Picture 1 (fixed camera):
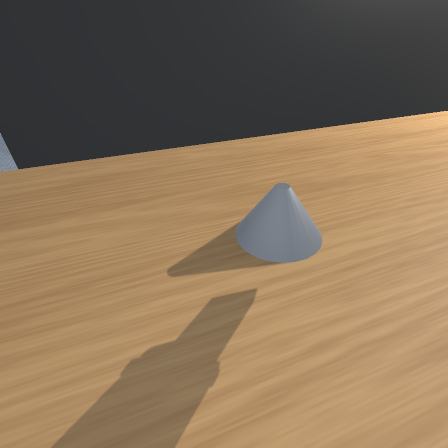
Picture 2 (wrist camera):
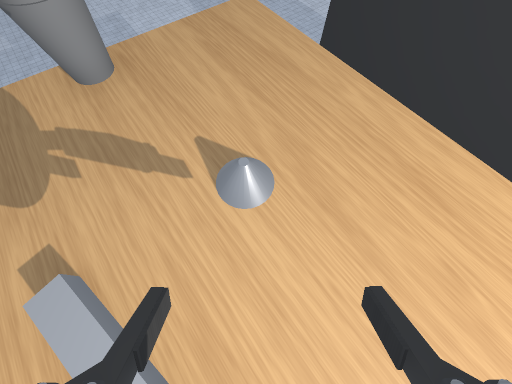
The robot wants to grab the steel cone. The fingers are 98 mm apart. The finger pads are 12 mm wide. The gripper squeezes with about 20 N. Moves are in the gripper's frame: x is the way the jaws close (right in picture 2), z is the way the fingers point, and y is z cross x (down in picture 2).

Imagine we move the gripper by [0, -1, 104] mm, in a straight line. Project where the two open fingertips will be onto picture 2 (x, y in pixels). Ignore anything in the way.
[209, 210] and [312, 209]

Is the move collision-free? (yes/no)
yes

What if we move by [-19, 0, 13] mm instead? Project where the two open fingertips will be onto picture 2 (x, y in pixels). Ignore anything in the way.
[144, 278] and [318, 277]

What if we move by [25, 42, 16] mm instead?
[226, 328] and [378, 327]

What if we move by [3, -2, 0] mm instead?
[175, 293] and [368, 292]

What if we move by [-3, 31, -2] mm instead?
[170, 343] and [349, 342]

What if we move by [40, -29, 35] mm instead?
[249, 214] and [408, 214]

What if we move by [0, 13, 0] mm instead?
[173, 316] and [358, 315]

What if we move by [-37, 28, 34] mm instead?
[138, 290] and [280, 289]

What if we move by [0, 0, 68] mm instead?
[200, 230] and [323, 230]
